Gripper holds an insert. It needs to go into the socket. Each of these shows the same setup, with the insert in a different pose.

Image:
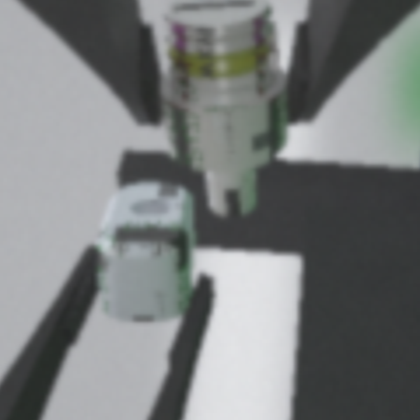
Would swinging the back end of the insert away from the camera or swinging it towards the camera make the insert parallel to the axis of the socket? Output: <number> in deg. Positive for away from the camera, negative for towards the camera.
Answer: 13

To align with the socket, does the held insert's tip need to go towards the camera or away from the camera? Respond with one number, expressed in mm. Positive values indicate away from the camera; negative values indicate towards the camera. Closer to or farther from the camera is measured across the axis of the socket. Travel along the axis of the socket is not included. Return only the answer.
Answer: 28

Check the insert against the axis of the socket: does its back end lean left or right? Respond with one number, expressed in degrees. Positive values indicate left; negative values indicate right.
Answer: 4
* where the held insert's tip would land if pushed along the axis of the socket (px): (233, 257)
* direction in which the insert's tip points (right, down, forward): [0.07, 0.77, 0.63]

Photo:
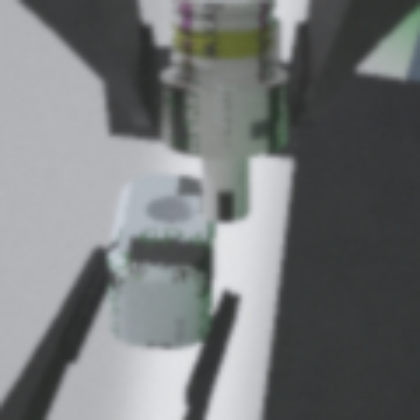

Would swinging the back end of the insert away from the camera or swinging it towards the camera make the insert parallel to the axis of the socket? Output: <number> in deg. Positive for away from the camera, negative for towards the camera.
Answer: -8

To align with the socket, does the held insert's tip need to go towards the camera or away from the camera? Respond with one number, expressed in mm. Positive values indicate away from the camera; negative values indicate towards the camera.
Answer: 7

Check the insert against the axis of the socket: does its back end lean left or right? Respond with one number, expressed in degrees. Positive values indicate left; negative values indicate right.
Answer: 4
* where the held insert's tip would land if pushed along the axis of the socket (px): (224, 231)
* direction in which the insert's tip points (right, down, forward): [0.01, 0.90, 0.43]

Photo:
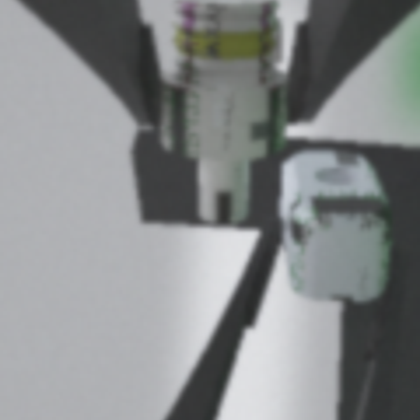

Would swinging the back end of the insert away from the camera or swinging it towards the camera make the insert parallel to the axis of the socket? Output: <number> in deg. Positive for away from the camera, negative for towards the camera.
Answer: -1

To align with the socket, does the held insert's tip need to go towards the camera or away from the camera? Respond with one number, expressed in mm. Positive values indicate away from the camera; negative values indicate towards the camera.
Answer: 21

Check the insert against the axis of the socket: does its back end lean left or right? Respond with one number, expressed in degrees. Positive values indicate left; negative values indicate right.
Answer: -1
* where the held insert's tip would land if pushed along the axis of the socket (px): (223, 215)
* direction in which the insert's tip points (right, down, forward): [-0.01, 0.90, 0.44]

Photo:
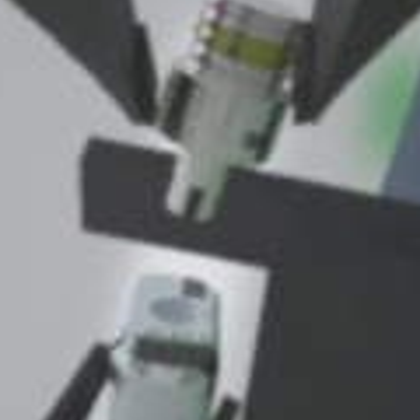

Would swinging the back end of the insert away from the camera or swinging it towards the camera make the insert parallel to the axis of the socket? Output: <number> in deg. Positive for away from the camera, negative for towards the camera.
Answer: 0

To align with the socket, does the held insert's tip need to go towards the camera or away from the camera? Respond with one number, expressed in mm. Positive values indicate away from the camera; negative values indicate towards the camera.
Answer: -4

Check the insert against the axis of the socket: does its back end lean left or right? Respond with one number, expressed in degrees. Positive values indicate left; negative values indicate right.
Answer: -9
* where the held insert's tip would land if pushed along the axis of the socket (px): (176, 300)
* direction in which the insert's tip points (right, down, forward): [-0.31, 0.85, 0.42]
